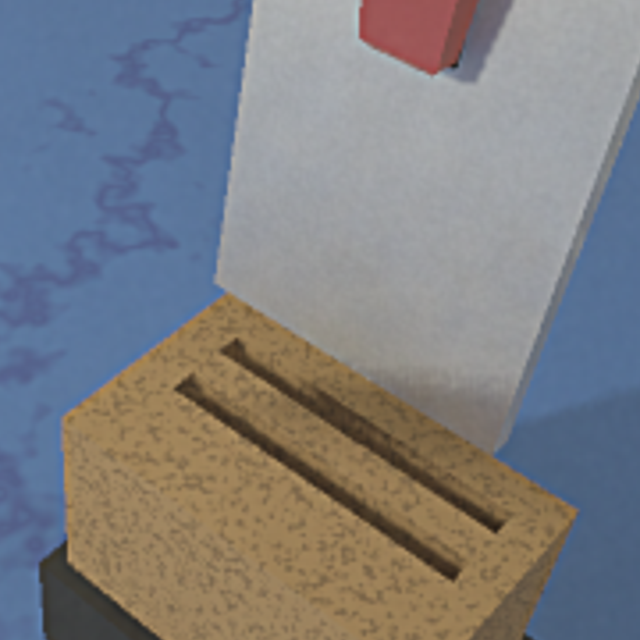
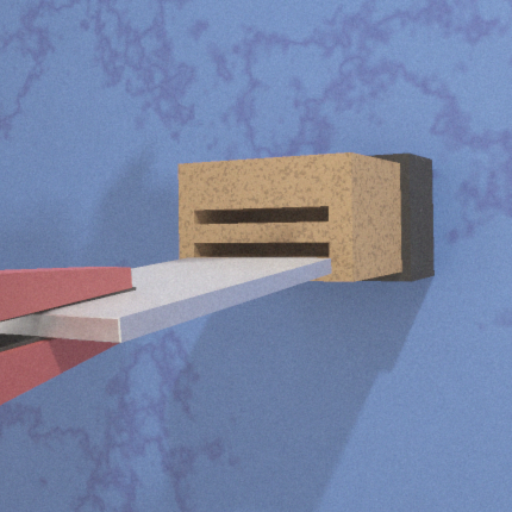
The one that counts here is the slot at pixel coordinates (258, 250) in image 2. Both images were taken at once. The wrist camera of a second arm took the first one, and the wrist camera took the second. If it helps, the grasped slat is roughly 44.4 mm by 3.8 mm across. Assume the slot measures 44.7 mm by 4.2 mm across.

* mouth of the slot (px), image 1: (358, 428)
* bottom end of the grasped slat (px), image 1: (352, 358)
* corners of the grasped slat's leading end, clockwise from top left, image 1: (214, 284), (232, 272), (507, 441), (491, 457)
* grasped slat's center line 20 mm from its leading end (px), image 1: (383, 235)
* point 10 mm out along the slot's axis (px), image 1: (370, 376)
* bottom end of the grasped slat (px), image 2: (257, 264)
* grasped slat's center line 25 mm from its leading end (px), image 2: (190, 281)
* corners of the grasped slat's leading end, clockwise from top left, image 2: (189, 257), (331, 258), (332, 273), (190, 271)
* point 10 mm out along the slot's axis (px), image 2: (235, 251)
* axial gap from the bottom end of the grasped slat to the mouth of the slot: 7 mm
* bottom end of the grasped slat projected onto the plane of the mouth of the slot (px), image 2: (273, 263)
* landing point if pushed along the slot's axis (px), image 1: (345, 395)
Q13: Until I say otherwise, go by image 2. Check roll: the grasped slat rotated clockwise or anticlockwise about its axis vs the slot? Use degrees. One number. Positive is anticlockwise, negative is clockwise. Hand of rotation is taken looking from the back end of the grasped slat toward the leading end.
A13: 0.0
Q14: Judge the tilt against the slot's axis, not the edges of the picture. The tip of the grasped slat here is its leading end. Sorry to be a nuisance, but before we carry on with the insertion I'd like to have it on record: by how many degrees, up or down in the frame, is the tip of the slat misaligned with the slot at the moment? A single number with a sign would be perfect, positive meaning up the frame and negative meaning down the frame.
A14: +4.5°
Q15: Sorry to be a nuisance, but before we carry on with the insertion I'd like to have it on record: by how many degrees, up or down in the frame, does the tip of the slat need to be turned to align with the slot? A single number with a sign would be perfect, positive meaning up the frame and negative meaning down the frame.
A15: -4.5°
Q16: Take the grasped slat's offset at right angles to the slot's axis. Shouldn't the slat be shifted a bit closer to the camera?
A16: No
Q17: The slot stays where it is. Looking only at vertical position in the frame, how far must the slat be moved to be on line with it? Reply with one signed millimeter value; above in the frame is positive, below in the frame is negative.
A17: +4 mm
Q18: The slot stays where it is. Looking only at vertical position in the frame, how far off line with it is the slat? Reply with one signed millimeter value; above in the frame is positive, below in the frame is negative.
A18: -4 mm
